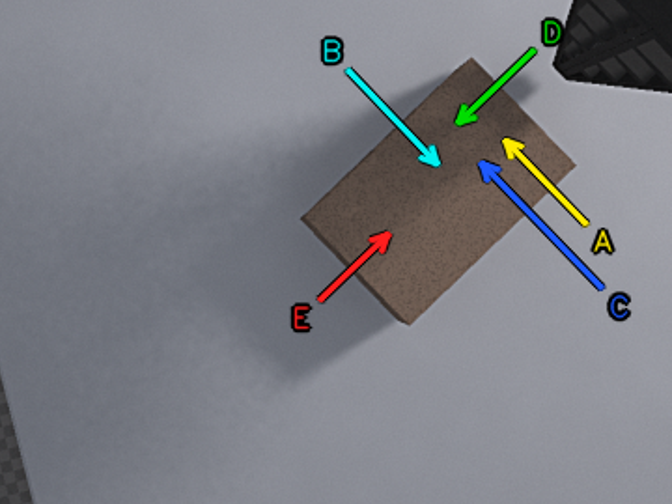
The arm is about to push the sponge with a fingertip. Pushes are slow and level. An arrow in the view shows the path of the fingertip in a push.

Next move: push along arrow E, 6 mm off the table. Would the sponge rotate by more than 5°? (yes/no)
no
